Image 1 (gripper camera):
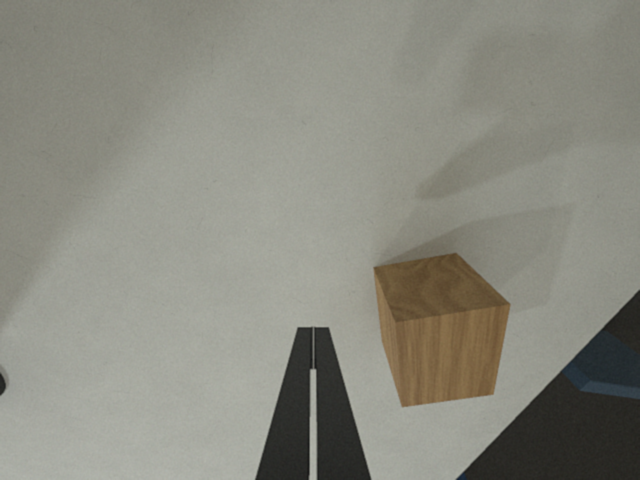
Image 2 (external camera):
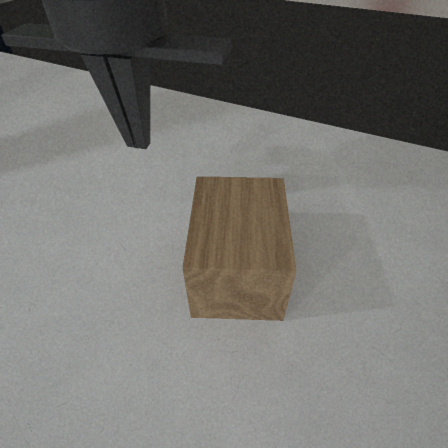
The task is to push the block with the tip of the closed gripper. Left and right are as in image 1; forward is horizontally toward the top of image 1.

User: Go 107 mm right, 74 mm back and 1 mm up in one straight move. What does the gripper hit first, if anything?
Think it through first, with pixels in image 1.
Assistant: Path of the gripper's tip: [313, 331] to [488, 418]
Height above the table: 69 mm to 70 mm
Nothing is in the way.
Answer: Nothing
